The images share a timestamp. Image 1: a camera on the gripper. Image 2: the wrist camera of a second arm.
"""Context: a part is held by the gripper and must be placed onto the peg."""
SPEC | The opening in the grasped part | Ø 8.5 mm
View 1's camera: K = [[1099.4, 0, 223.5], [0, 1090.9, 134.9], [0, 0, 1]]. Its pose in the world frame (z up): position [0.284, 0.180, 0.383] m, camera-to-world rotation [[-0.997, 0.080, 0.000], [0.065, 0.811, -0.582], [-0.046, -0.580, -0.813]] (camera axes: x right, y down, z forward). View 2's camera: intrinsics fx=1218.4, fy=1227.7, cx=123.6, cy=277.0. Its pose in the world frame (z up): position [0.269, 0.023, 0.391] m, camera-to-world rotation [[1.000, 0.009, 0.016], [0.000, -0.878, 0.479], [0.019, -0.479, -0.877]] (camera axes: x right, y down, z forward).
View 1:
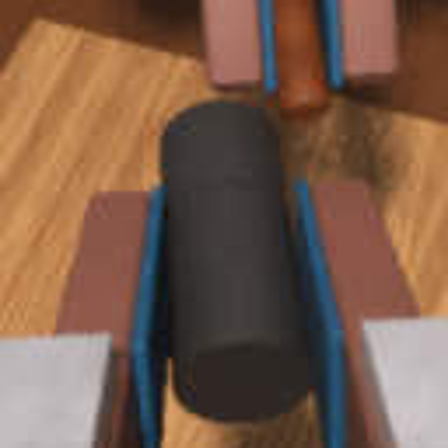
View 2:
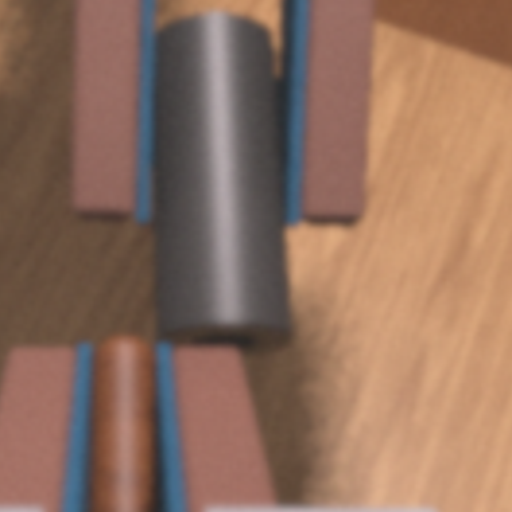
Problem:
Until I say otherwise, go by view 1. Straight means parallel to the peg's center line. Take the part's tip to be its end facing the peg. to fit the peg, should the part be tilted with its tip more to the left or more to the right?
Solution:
right
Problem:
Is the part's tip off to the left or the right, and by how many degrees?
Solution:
The left, 2°
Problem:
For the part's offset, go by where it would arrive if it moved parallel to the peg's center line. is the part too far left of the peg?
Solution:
yes
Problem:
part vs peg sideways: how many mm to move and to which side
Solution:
13 mm, right
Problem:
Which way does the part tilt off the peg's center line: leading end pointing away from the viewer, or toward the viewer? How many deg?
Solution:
10° away
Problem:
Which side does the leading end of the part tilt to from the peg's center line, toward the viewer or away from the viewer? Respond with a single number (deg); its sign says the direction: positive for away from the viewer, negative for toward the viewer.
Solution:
+10
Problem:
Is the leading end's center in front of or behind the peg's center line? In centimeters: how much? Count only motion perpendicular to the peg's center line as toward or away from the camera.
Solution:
0.2 cm behind
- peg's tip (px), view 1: (304, 113)
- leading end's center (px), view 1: (218, 142)
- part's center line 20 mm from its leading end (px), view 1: (229, 246)
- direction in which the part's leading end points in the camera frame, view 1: [-0.08, -0.68, 0.73]
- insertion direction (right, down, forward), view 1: [-0.06, -0.80, 0.60]
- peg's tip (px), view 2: (124, 344)
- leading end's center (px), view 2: (224, 342)
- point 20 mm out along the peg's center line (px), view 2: (124, 202)
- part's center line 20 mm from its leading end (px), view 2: (217, 192)
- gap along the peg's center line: 0.2 cm
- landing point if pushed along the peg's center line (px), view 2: (224, 355)
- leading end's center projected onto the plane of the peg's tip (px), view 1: (218, 133)
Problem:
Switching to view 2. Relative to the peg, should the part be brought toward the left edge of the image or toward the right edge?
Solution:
It should be brought toward the left edge.
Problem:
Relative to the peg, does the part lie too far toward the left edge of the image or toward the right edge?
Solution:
It lies too far toward the right edge.
